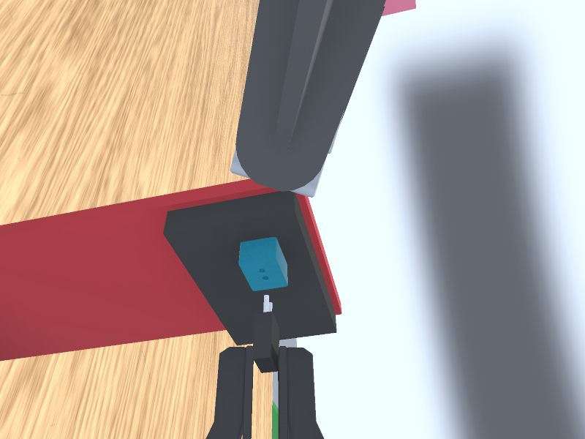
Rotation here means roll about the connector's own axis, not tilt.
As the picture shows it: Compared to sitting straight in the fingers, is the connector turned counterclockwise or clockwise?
Counterclockwise
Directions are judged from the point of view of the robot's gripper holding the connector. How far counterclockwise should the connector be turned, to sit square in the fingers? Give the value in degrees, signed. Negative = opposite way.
-15.5
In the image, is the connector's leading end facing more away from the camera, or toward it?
Away
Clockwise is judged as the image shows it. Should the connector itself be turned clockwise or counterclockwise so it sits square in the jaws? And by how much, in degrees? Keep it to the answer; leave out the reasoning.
Clockwise, 15.5°
